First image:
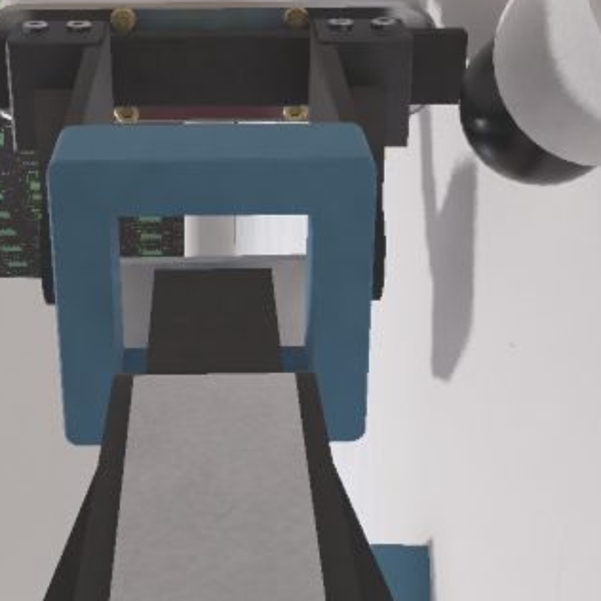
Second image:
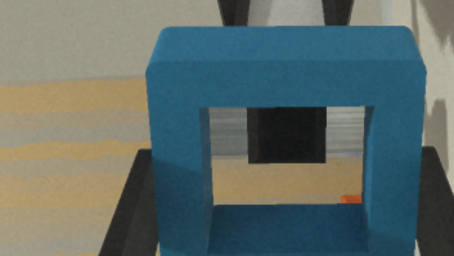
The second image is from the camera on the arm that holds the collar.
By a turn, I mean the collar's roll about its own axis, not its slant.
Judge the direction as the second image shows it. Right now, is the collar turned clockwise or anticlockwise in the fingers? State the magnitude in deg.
0°
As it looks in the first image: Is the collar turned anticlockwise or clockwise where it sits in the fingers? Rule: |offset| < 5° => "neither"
neither
